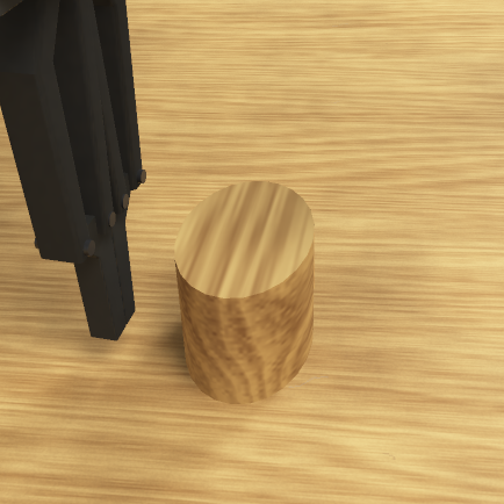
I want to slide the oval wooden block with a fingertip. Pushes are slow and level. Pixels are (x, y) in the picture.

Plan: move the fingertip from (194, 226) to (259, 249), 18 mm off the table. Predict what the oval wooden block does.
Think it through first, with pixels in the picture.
In the picture, it goes mostly right.
The center of mass is at (247, 287). Projected to the push's height, it's at (248, 295).
The push's line passes above the center of mass.
Pushing right, above the center of mass, turns it clockwise.
Answer: It slides, and turns clockwise by about 20° (seen from above).
